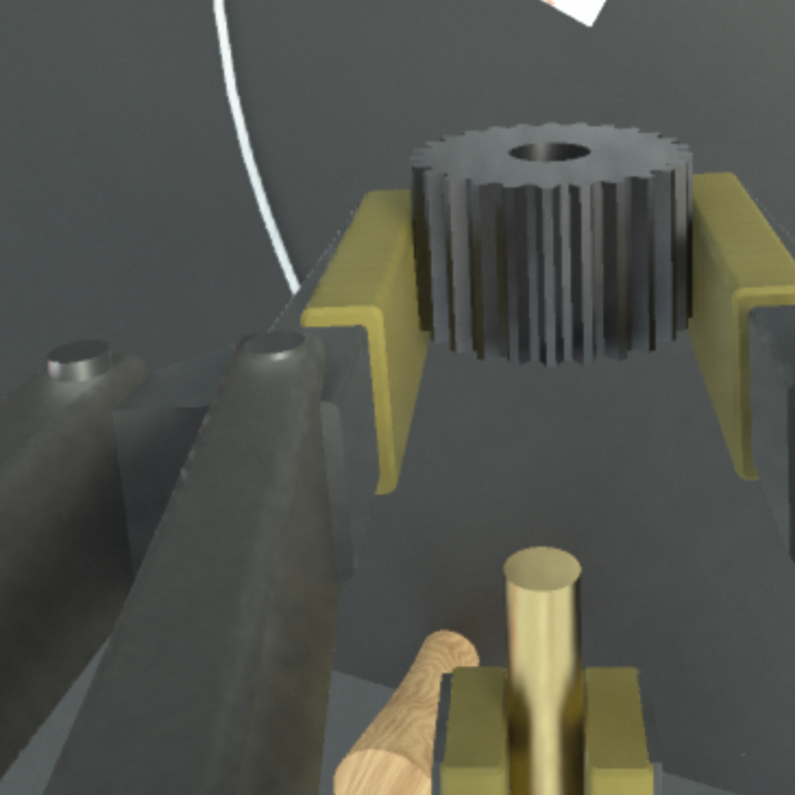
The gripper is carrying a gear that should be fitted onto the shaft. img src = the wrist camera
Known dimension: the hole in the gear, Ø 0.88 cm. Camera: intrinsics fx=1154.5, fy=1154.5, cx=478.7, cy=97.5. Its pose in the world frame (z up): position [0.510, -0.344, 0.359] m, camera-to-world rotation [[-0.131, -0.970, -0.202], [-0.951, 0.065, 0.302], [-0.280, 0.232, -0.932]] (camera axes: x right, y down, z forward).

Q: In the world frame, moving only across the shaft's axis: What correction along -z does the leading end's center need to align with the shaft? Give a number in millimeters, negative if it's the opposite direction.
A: -1.7
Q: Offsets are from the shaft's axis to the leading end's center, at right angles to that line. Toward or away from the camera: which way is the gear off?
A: Away from the camera
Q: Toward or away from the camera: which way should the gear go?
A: Toward the camera
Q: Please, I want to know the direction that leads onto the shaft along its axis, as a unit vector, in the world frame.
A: [-0.99, 0.09, 0.05]
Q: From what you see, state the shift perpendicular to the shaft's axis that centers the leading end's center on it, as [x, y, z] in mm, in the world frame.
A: [0.2, 1.5, 1.7]
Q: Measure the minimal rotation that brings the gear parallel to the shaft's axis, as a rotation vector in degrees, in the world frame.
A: [0, 0, 0]
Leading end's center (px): (553, 310)
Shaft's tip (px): (541, 568)
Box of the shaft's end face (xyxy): [504, 547, 580, 591]
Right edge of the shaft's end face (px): (580, 568)
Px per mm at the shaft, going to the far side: 5.2
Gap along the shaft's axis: 30.0 mm
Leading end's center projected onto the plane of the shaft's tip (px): (558, 561)
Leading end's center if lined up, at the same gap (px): (536, 315)
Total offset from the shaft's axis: 2.3 mm
